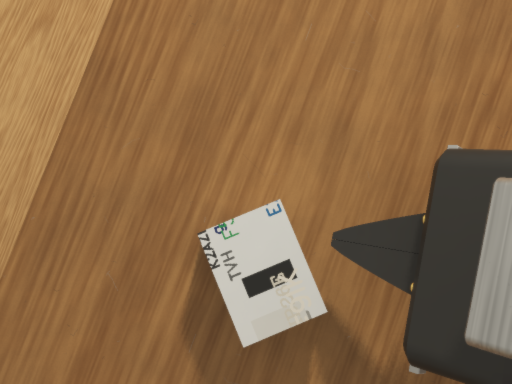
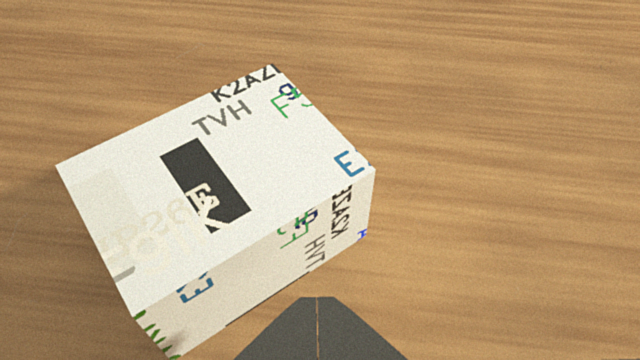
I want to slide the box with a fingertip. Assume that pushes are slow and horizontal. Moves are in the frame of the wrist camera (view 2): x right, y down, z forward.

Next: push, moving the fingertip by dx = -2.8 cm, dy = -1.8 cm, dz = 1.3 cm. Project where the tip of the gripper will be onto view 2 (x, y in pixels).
(213, 236)

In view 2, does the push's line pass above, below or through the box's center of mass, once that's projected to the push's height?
Below it

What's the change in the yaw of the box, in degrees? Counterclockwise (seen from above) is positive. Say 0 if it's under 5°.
-16
